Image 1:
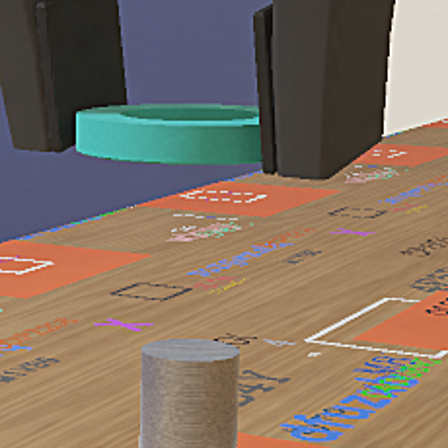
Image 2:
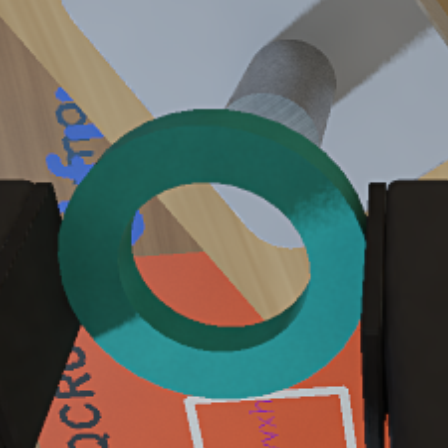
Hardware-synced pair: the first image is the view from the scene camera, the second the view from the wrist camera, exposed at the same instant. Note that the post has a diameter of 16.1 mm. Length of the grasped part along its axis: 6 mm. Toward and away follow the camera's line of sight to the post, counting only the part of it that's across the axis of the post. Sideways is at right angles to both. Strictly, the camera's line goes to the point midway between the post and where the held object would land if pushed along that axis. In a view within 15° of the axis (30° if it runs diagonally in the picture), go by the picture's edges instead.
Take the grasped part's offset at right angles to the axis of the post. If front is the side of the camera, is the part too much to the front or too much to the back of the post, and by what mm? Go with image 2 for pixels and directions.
Too much to the back, 1.0 mm.

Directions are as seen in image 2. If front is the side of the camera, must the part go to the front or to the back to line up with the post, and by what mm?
To the front, 1.0 mm.
